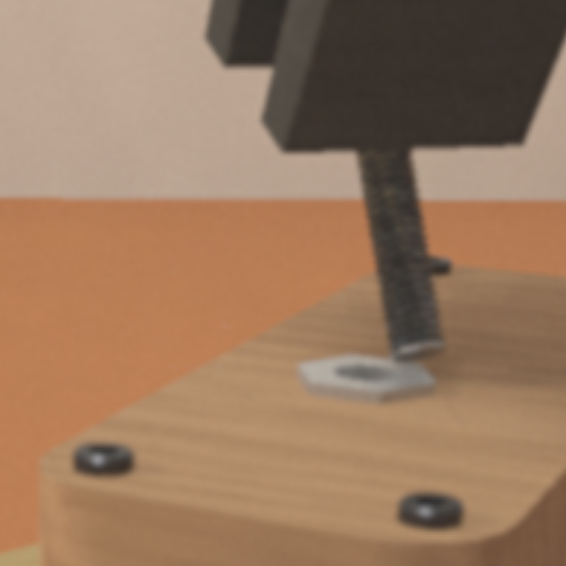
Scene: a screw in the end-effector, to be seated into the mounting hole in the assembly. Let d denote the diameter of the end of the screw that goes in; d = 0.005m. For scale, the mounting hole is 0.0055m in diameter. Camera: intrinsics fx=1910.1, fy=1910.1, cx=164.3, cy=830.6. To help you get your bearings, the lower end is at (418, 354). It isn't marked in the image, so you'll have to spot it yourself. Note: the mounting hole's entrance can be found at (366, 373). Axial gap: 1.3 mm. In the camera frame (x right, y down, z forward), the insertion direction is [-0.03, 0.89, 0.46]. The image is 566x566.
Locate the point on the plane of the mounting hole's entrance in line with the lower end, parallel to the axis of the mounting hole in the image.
(417, 369)

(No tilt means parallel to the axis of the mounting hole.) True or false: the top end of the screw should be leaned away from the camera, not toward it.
False

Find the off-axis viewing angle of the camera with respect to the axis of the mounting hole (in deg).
76.2

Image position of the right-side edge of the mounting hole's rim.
(399, 374)

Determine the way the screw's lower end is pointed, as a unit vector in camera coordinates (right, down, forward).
[0.17, 0.99, 0.00]

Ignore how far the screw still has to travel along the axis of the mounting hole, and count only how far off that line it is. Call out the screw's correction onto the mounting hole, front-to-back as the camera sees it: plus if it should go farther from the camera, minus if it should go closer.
-2 mm

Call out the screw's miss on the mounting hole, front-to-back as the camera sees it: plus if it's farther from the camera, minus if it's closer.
+2 mm

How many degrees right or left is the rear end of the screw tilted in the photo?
14.4° left.

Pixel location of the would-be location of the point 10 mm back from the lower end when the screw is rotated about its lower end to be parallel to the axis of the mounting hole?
(429, 233)

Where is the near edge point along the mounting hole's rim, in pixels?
(365, 381)

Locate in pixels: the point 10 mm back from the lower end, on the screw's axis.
(398, 238)

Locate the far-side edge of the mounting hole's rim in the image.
(367, 365)

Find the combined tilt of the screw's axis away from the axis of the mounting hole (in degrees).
29.6
